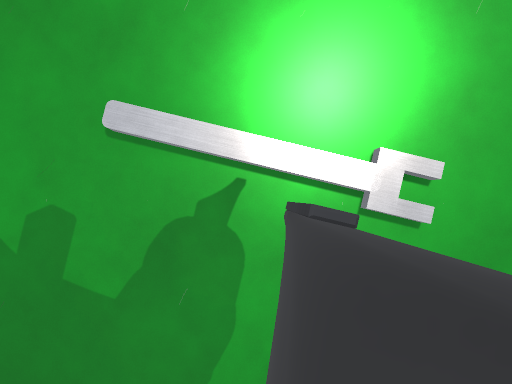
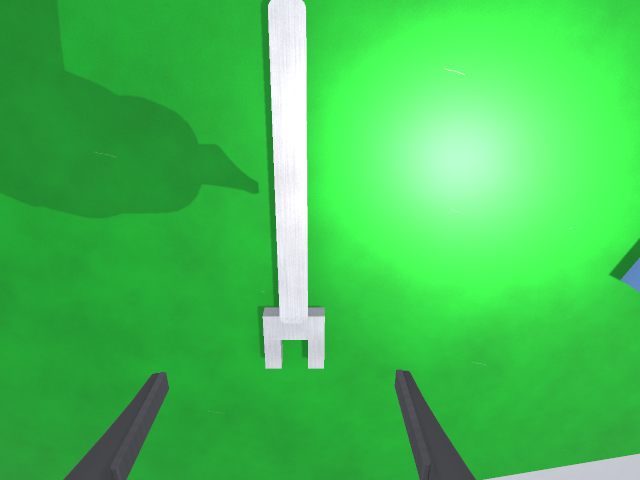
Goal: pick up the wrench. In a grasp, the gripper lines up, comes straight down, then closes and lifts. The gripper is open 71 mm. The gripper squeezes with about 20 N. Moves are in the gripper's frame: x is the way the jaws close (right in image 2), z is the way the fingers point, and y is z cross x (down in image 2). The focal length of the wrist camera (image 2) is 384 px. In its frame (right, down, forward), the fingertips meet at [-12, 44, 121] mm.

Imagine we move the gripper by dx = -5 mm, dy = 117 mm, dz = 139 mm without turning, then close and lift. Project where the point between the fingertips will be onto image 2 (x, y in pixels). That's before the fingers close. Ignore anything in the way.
[295, 371]

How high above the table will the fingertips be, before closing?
6 mm

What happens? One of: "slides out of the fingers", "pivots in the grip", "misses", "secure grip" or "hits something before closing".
misses

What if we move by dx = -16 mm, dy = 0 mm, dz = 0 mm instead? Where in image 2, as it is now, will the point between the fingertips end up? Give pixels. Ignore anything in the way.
[231, 379]

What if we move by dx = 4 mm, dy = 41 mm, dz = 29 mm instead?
[299, 405]

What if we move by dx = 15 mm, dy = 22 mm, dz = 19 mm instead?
[327, 388]

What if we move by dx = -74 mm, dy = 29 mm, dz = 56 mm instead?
[135, 346]

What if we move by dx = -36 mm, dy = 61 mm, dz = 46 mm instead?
[219, 410]

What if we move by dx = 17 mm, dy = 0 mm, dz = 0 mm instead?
[336, 378]

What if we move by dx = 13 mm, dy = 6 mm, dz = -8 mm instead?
[324, 412]

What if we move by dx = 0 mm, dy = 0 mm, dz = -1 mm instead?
[281, 382]
